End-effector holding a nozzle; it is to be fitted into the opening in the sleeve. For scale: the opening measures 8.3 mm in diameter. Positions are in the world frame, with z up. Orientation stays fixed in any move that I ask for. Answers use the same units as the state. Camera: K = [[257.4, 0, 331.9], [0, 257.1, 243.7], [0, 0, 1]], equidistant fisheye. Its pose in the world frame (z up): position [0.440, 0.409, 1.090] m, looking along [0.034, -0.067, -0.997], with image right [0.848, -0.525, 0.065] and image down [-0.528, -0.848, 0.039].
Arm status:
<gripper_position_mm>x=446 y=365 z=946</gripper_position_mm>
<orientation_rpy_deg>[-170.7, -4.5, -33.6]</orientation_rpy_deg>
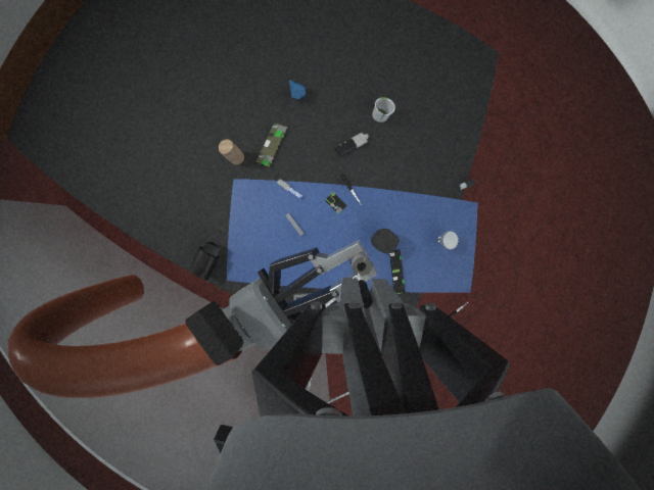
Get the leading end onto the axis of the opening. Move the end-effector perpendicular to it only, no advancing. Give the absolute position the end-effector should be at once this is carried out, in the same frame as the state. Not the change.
x=451 y=366 z=947

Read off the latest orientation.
[-170.7, -4.5, -33.6]
